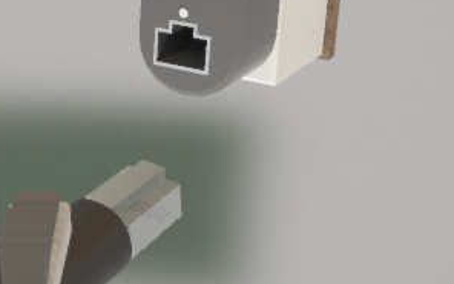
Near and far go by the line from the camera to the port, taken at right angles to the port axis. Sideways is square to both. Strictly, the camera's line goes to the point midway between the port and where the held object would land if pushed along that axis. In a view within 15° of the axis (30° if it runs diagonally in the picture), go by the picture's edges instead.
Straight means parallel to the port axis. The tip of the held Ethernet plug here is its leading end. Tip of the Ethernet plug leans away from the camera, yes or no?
No

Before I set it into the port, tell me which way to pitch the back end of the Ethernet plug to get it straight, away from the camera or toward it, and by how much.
Toward the camera by 14°

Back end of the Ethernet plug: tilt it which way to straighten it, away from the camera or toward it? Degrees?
Toward the camera, 14°

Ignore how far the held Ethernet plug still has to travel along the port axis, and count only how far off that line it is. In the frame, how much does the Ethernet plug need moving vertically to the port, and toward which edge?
21.2 mm, toward the top edge

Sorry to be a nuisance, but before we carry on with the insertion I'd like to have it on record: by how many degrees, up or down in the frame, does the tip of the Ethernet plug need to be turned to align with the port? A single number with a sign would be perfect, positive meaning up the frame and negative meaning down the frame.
-4°

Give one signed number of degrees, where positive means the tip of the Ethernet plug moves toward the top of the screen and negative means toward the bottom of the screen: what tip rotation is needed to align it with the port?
-4

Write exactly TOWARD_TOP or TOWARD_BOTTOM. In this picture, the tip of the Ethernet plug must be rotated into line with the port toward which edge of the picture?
TOWARD_BOTTOM
